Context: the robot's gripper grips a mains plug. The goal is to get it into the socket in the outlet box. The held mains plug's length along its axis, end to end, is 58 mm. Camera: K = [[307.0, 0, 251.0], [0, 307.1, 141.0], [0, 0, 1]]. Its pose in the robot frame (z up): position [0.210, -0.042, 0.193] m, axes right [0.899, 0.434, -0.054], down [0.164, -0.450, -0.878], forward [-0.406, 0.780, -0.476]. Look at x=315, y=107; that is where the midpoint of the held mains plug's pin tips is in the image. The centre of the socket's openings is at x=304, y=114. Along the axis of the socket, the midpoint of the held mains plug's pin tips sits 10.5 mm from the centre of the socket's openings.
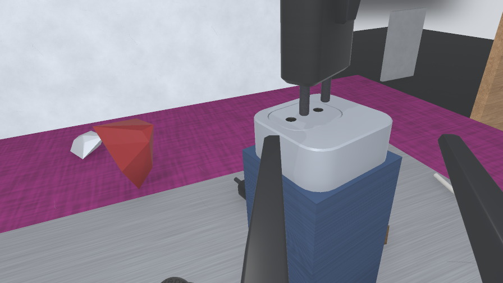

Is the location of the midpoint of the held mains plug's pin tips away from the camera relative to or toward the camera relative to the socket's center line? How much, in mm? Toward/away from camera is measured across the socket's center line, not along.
15.9 mm toward
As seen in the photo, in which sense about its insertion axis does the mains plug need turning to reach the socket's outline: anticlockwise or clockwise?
clockwise
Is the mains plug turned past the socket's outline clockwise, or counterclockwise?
counterclockwise
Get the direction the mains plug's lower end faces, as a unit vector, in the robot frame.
[0.00, 0.00, -1.00]
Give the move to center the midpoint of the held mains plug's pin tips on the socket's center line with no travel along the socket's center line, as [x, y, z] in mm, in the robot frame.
[-8.8, 14.1, 0.0]
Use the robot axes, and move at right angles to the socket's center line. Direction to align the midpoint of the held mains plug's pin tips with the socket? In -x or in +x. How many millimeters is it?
8.8 mm -x
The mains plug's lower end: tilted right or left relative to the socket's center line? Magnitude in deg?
0°
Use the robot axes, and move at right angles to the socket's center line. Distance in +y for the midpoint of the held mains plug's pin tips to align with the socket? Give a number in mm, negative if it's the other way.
+14.1
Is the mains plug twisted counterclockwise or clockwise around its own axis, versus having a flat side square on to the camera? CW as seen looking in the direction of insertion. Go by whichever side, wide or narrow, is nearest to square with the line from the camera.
clockwise
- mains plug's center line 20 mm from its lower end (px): x=317, y=64
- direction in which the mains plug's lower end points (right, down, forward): [0.05, 0.88, 0.48]
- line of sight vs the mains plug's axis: 68°
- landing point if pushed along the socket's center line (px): x=314, y=128
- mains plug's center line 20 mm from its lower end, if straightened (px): x=317, y=64
